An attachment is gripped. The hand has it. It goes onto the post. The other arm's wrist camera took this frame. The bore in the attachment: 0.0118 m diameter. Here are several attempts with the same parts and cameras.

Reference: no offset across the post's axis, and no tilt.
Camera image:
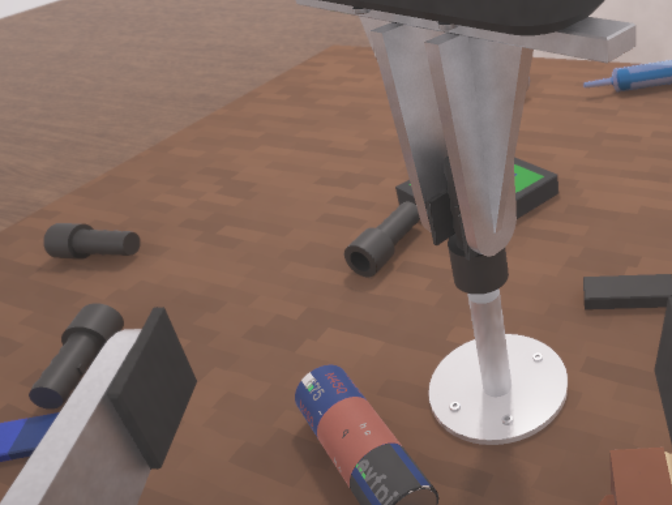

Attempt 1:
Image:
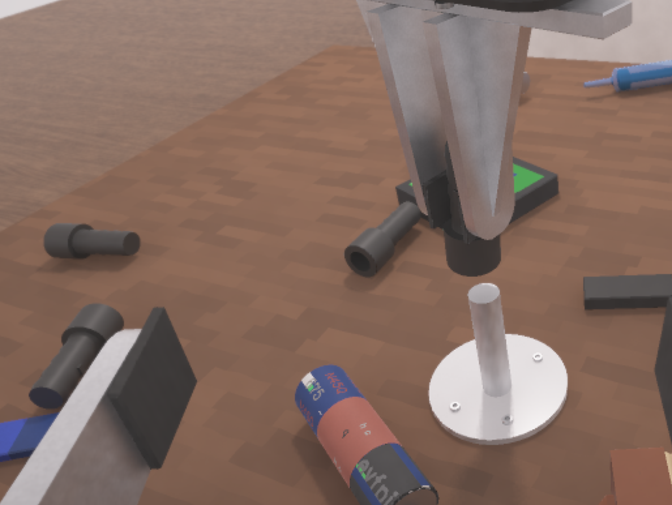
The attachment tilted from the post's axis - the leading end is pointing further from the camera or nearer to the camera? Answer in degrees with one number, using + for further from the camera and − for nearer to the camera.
5
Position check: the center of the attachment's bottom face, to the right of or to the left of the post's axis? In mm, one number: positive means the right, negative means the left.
-2
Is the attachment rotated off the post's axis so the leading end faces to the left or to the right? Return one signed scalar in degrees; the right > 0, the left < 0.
-3
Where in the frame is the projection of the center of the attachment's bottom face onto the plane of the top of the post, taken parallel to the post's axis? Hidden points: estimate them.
(477, 284)
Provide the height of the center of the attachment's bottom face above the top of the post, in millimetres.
12
